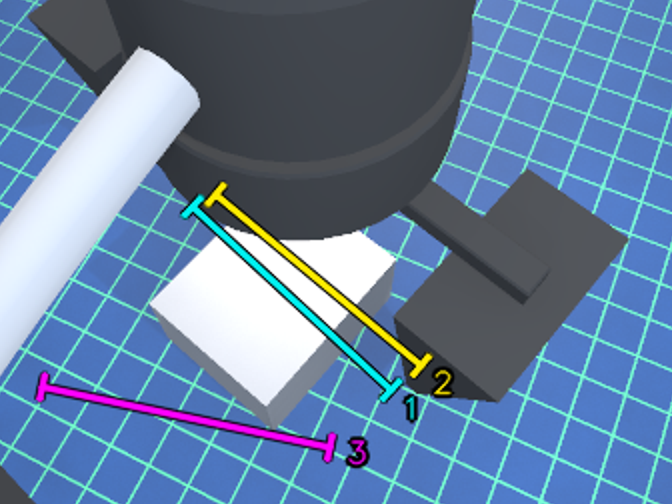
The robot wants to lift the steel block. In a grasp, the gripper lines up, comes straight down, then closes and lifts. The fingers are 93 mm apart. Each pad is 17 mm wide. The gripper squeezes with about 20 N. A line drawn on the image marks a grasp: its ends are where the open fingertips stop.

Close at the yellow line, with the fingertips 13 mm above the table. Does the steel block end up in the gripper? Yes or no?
Yes
